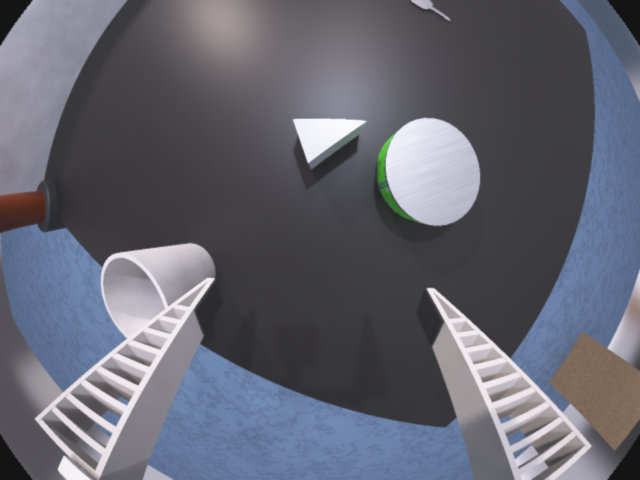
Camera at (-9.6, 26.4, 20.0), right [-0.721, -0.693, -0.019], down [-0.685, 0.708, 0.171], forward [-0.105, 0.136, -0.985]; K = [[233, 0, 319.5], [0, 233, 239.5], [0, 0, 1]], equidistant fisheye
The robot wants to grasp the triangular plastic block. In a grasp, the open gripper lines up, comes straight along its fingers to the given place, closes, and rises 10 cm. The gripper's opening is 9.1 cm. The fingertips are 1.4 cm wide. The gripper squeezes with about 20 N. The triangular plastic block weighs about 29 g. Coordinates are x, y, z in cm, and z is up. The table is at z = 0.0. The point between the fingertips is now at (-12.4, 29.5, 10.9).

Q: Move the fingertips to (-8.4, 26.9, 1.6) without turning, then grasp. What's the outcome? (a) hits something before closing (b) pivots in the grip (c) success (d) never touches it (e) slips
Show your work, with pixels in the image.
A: Open fingertips: (253, 193) and (365, 197)
Their height above the table: 1.6 cm
Way in: clear.
Between the pads: nothing. They close 1.6 cm to the side of it.
Answer: d
